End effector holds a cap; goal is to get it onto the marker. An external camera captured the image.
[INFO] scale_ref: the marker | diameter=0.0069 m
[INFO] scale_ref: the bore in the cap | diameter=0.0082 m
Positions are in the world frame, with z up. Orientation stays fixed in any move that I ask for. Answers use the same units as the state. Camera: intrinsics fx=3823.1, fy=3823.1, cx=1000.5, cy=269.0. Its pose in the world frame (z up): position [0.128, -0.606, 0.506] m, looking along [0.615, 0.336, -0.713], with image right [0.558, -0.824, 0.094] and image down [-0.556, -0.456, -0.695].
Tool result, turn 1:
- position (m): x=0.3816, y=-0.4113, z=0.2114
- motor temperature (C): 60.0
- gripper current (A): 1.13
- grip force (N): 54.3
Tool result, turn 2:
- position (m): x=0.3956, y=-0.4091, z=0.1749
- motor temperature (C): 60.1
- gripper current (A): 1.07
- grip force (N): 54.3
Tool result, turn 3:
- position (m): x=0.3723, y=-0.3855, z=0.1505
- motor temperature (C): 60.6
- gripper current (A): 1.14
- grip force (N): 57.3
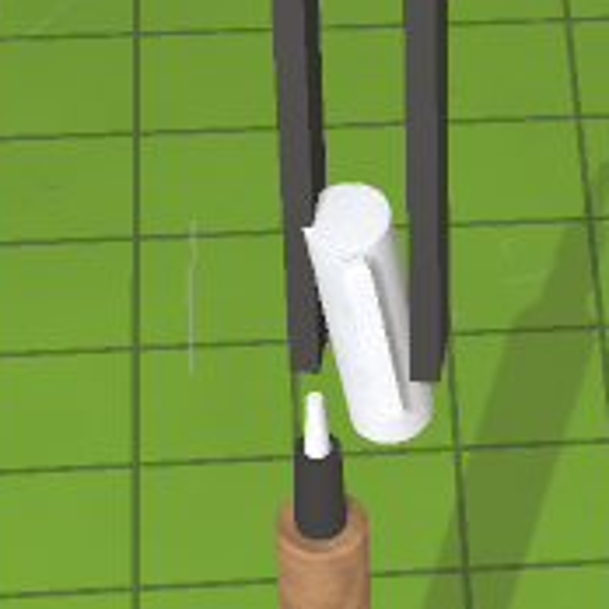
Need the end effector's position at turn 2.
x=0.3956, y=-0.4091, z=0.1749

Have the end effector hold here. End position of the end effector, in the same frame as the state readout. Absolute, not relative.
x=0.3723, y=-0.3855, z=0.1505
